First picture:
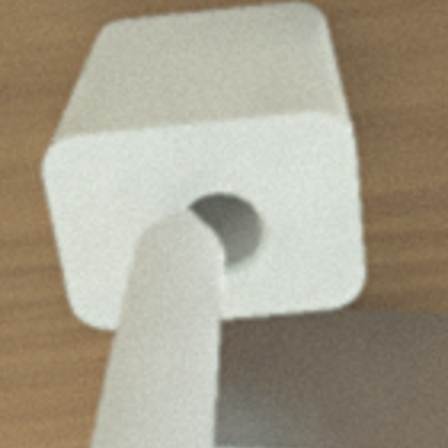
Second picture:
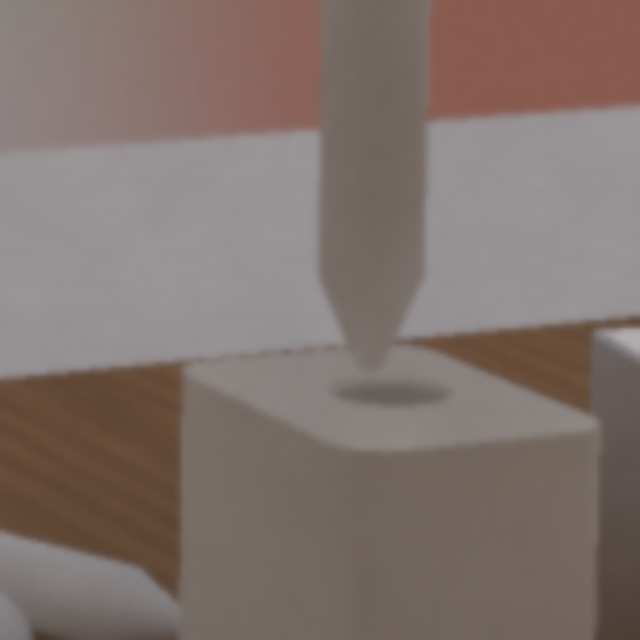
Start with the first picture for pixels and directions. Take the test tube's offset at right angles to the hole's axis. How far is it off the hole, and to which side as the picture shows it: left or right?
4.7 mm to the left
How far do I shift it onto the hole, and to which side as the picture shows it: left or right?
4.7 mm to the right
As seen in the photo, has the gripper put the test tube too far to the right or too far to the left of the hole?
It has put it too far to the left.
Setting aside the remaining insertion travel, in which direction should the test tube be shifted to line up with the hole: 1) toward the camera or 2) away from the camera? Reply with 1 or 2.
2
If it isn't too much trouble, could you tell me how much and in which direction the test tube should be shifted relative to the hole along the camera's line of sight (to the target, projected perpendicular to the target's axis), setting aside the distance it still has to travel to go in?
3.7 mm away from the camera
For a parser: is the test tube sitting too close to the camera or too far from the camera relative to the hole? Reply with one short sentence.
It is too close to the camera.
